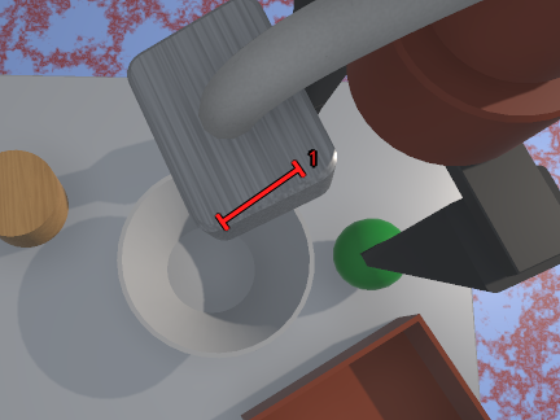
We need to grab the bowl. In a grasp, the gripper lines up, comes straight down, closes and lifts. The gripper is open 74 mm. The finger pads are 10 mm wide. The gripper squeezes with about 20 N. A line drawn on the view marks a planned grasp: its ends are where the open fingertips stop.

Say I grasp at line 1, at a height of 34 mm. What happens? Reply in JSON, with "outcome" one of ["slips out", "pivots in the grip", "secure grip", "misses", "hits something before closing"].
{"outcome": "pivots in the grip"}
